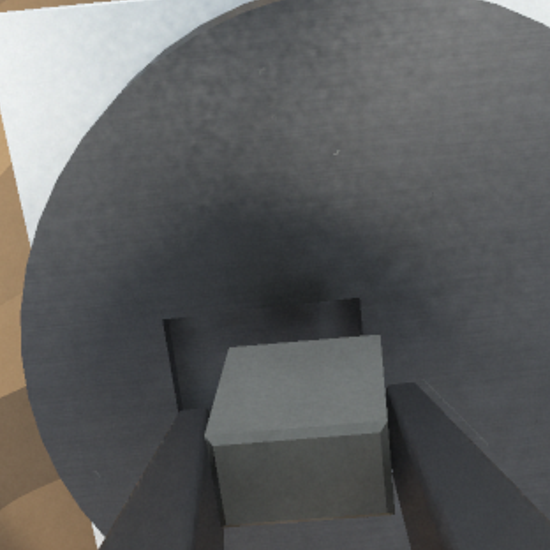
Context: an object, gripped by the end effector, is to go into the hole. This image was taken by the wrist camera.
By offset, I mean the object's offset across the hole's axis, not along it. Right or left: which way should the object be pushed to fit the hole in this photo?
It should be pushed to the left.
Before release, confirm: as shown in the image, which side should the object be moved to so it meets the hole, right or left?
Left
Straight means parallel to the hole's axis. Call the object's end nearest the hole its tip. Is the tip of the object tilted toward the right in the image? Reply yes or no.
yes
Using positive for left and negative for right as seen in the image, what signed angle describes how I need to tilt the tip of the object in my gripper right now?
5°
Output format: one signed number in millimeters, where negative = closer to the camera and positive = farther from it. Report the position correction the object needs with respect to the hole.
2.4
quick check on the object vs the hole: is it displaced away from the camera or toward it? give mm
toward the camera, 2.4 mm
